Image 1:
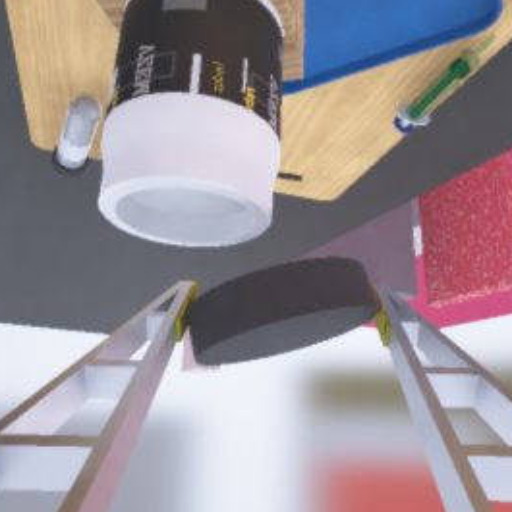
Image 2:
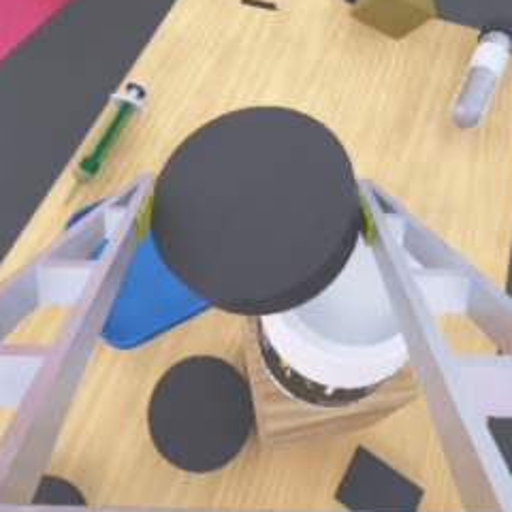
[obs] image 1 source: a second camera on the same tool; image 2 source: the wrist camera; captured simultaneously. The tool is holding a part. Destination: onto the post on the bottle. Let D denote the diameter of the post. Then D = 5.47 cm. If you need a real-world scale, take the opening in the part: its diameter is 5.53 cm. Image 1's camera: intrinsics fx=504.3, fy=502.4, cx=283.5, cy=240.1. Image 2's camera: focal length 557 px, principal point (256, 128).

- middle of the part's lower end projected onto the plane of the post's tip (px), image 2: (260, 243)

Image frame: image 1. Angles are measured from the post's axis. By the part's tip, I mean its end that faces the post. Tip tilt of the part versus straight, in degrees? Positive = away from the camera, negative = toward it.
+2.1°

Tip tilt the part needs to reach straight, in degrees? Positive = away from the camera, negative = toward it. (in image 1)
-2.1°

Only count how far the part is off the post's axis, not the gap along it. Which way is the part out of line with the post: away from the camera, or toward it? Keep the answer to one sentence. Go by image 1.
It is out of line away from the camera.

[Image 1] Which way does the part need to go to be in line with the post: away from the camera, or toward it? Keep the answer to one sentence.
It needs to go toward the camera.

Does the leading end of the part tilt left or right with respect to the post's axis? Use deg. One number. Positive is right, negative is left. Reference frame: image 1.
-15.8
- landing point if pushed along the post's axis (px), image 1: (278, 232)
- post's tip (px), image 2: (351, 274)
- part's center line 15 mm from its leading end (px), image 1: (288, 338)
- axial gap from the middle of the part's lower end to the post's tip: 22 mm
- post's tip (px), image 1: (187, 218)
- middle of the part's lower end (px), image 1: (276, 293)
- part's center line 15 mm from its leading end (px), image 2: (248, 193)
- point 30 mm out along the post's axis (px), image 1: (178, 309)
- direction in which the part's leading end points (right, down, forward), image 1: [-0.25, -0.90, 0.35]
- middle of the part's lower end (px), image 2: (261, 215)

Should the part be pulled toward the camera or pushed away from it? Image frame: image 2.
pulled

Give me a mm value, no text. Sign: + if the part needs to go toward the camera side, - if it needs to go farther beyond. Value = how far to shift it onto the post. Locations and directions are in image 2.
2

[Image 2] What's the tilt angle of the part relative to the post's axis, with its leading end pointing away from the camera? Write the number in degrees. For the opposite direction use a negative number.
4.4

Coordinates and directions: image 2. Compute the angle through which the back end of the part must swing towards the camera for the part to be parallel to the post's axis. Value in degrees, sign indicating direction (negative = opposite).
-4.4

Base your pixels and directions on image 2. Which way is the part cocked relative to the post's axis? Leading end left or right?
right

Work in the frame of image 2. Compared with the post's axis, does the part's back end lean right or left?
left
